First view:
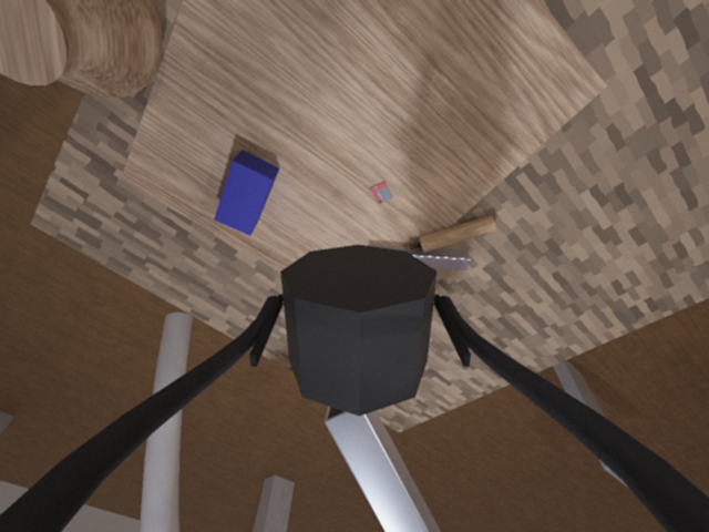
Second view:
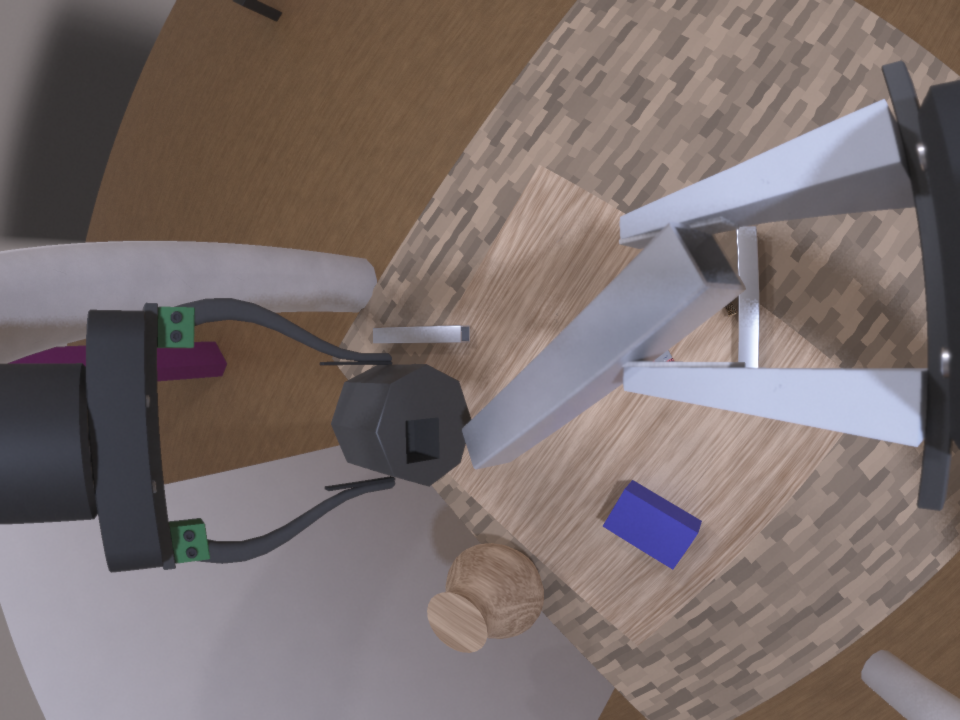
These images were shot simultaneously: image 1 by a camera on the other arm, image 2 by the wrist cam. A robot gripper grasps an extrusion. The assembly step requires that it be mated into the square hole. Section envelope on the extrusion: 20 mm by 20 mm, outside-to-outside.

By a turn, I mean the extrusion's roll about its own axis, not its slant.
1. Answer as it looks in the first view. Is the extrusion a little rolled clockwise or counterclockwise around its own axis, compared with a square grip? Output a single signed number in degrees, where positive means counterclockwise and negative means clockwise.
-5
